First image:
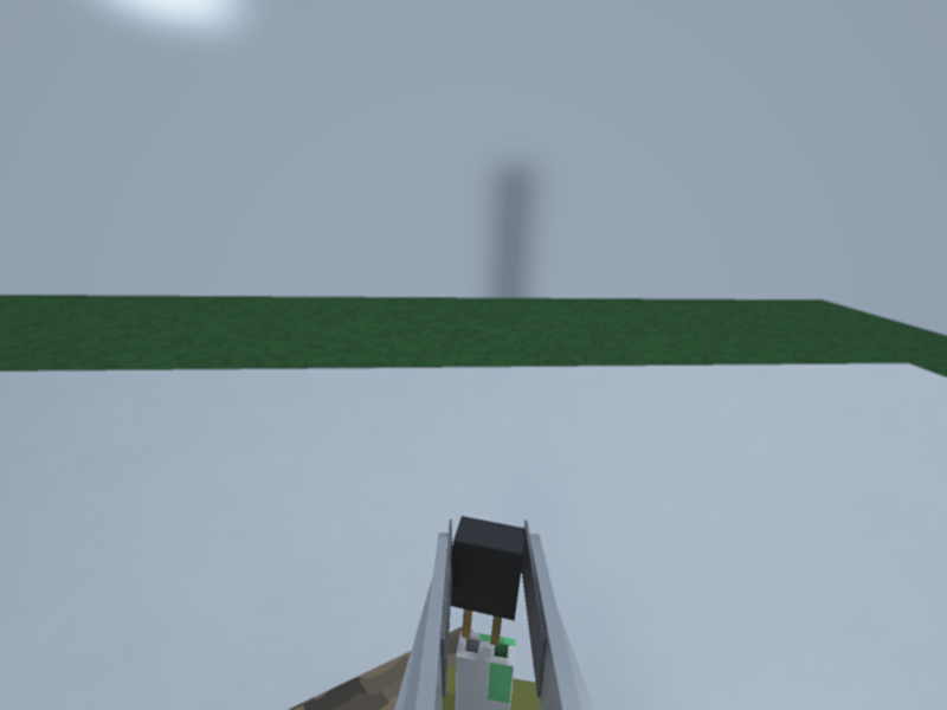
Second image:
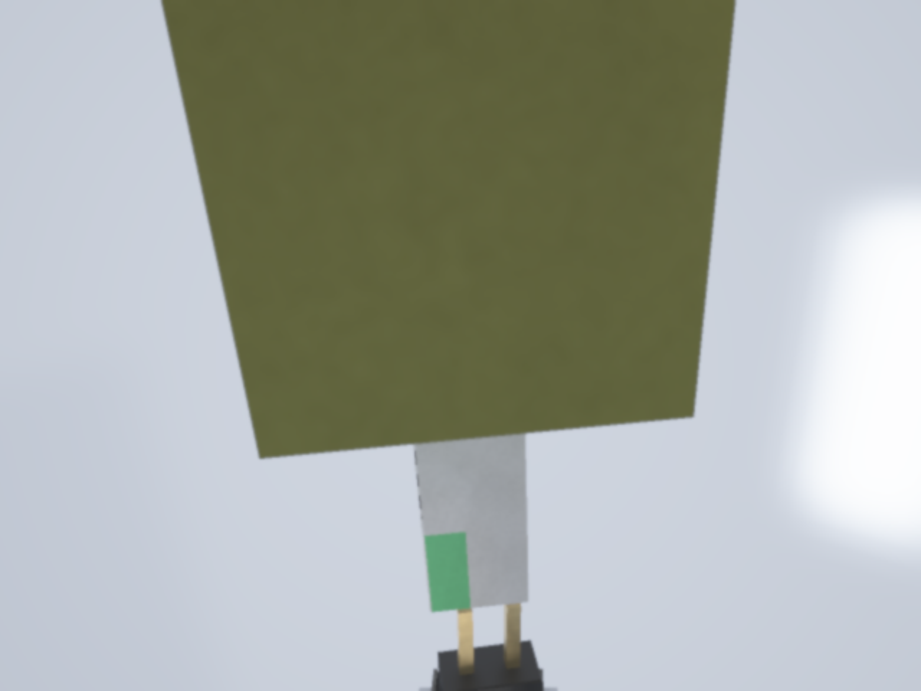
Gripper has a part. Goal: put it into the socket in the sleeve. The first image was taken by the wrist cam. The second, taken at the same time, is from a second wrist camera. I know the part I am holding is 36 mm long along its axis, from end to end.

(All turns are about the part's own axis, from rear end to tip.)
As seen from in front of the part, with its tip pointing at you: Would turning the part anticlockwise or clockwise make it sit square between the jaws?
Clockwise
